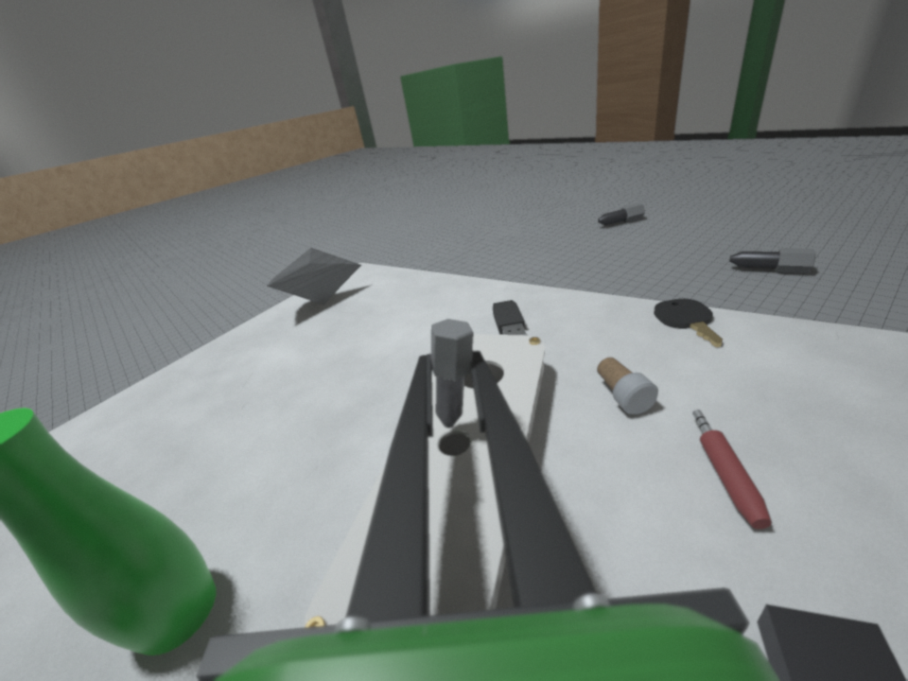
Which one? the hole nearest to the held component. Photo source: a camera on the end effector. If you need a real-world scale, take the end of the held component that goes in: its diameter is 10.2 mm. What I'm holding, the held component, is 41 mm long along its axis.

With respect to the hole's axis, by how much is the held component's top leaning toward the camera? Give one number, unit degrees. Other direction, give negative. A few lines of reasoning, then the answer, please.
Leading end at (448, 424)
30 mm back along its center line: (451, 356)
If it were straight, that would be at (433, 360)
The difference has a component of 1.9 px away from the camera
At about 1.67 px/mm, that's 1.9 / 1.67 = 1.1 mm
Its top leans asin(1.1 / 30) = 2° that way, so its leading end points toward the camera
=> -2

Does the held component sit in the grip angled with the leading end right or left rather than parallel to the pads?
left

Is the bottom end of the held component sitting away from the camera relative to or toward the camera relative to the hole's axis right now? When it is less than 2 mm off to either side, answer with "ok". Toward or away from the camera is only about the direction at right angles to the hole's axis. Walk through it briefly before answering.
Leading end at (448, 424), hole at (454, 442)
Gap along the axis ≈ 5.2 mm
Pushed straight in, it lands at (450, 434)
Its miss has a component of 8.3 px away from the camera
Scale that way ≈ 1.93 px/mm
Offset = 8.3 / 1.93 = 4.3 mm
=> away

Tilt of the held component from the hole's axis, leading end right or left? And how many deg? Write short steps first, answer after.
Leading end at (448, 424)
30 mm back along its center line: (451, 356)
If it were straight, that would be at (433, 360)
The difference has a component of 17.8 px right
At about 2.95 px/mm, that's 17.8 / 2.95 = 6.0 mm
Its top leans asin(6.0 / 30) = 12° that way, so its leading end points left
=> left, 12°
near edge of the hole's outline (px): (457, 454)
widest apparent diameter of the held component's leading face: 10 px
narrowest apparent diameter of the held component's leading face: 7 px
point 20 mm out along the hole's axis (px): (445, 402)
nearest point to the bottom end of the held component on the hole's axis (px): (451, 432)
